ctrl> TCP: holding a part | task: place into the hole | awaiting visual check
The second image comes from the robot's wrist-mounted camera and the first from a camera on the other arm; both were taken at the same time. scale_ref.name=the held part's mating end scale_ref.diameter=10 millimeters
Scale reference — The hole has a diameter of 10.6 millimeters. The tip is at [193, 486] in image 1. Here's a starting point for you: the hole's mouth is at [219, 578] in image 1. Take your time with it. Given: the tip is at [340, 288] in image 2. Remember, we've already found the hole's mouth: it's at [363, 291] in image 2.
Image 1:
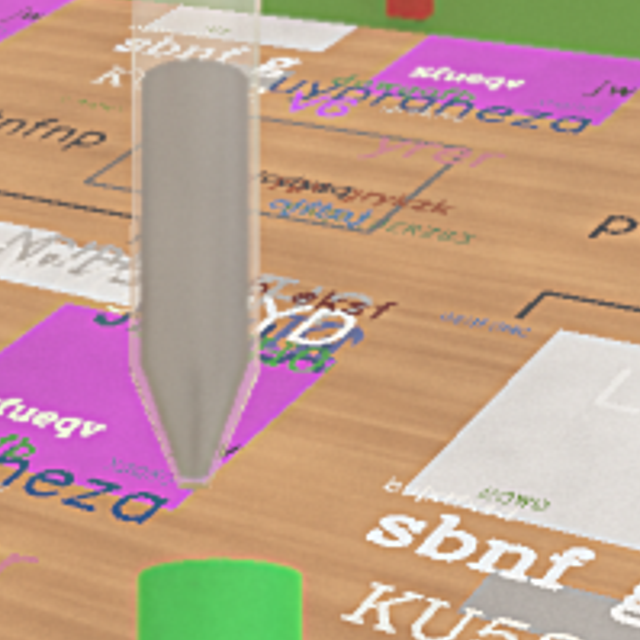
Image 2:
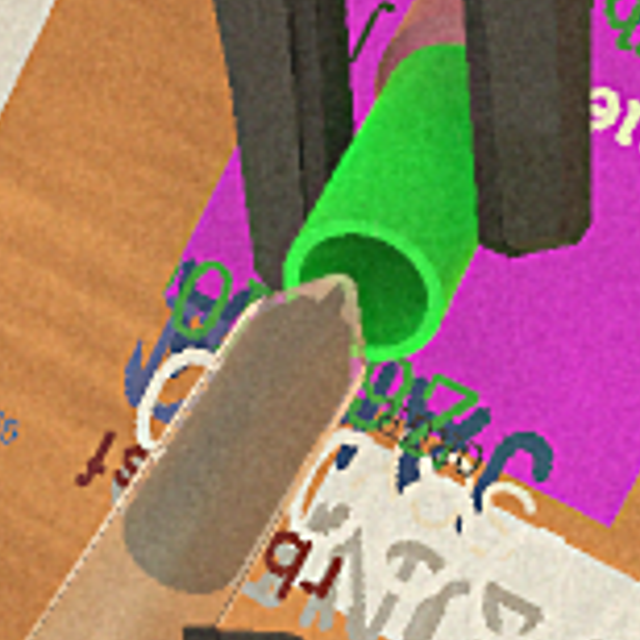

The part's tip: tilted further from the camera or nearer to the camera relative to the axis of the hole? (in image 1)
further
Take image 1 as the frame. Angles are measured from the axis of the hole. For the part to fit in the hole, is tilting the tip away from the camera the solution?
No
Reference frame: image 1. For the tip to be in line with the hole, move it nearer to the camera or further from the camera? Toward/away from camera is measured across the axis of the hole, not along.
further
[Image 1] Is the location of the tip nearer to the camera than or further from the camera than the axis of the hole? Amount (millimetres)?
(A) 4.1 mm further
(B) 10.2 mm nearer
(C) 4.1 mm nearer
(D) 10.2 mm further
C
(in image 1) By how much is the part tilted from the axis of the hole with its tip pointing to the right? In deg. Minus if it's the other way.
-0.1
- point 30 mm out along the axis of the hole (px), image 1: [220, 216]
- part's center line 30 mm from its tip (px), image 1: [195, 110]
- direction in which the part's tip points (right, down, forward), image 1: [0.00, 1.00, -0.09]
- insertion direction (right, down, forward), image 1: [0.00, 0.99, -0.14]
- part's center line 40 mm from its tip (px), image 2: [136, 614]
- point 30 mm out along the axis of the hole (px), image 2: [234, 533]
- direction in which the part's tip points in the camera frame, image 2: [0.37, -0.65, 0.66]
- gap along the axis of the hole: 6.3 mm
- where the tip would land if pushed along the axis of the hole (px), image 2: [365, 241]
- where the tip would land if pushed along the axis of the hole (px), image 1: [193, 565]
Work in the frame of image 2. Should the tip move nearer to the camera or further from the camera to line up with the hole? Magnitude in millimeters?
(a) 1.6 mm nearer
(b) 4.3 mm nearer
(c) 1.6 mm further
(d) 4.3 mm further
d
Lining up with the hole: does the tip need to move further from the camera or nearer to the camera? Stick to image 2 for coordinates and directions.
further
